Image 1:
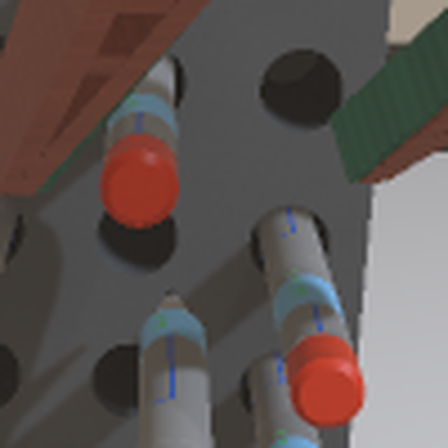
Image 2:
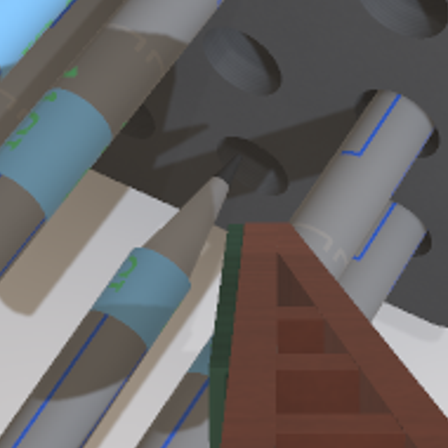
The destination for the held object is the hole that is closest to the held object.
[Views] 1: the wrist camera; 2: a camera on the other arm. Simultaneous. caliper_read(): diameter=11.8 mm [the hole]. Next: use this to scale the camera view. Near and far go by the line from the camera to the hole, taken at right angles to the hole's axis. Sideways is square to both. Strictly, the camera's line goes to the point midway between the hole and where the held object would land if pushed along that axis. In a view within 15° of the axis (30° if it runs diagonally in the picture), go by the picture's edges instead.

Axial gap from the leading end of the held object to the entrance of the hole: 10 mm
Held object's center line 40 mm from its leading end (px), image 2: (64, 410)
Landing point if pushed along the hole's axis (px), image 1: (171, 272)
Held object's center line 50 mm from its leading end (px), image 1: (174, 432)
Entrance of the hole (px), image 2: (241, 61)
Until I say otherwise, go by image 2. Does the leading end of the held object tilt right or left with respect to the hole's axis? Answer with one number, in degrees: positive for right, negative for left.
-1
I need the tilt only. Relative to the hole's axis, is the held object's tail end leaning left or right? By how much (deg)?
Right, 1°
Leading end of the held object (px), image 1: (171, 292)
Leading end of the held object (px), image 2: (239, 156)
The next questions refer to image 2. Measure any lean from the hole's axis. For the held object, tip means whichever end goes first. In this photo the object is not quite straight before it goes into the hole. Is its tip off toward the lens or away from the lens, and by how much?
Toward the lens, 2°
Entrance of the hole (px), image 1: (137, 236)
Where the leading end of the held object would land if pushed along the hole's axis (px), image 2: (279, 101)
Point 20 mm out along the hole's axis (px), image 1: (135, 274)
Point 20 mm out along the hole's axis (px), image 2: (158, 170)
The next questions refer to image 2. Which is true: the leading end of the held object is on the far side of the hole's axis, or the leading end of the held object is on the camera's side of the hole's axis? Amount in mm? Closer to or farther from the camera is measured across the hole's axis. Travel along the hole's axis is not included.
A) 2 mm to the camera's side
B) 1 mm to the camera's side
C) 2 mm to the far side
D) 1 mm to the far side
C
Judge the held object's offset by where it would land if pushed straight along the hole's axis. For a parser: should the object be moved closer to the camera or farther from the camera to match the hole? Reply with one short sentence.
It should be moved closer to the camera.
